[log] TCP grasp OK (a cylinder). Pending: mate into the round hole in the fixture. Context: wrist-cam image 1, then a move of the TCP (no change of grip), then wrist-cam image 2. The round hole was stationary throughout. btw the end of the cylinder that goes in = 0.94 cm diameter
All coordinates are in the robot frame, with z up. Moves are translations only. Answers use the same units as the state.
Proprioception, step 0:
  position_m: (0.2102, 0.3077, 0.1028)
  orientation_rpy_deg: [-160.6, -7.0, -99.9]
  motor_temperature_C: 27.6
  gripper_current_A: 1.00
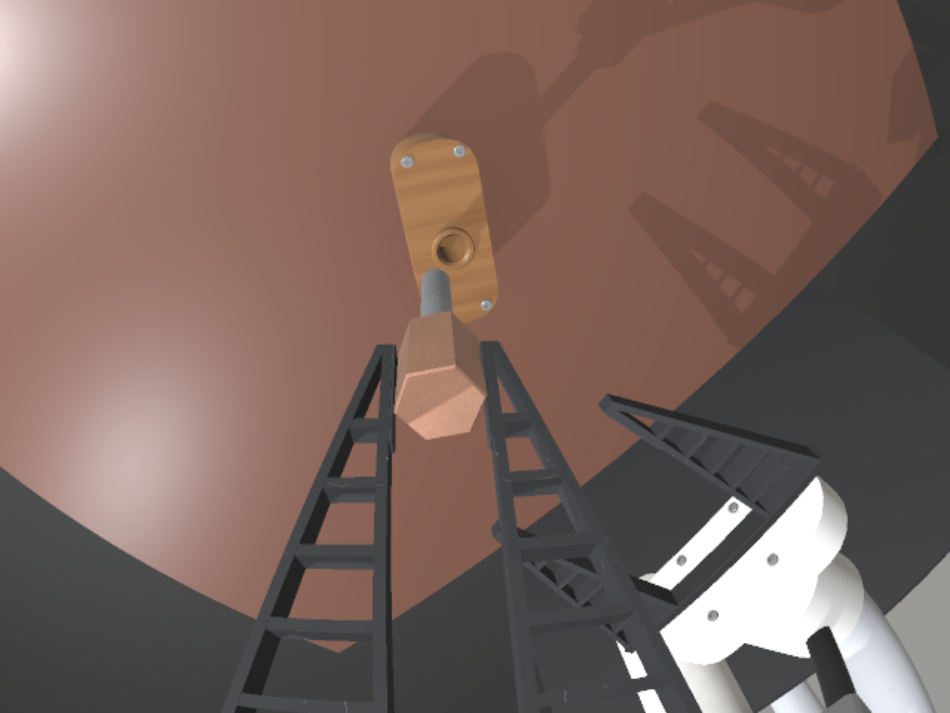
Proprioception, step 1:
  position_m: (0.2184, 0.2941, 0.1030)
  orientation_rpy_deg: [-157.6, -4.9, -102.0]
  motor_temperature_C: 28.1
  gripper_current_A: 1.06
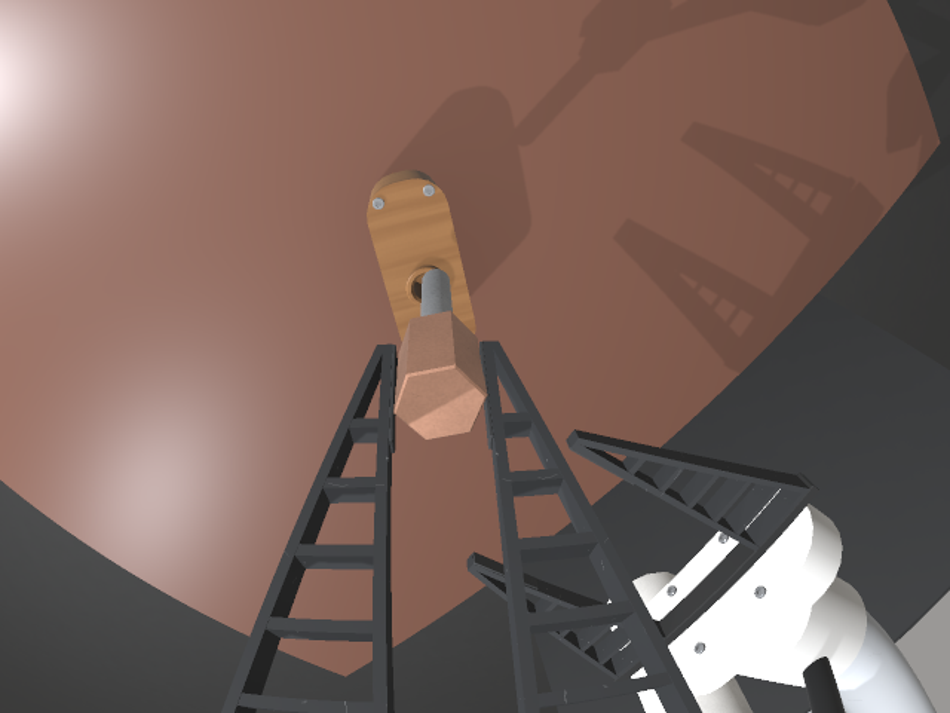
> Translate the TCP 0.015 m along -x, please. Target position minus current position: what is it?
(-0.0150, 0.0000, 0.0000)
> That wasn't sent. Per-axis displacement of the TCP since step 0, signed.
(0.0082, -0.0136, 0.0002)
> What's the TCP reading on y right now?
0.2941 m
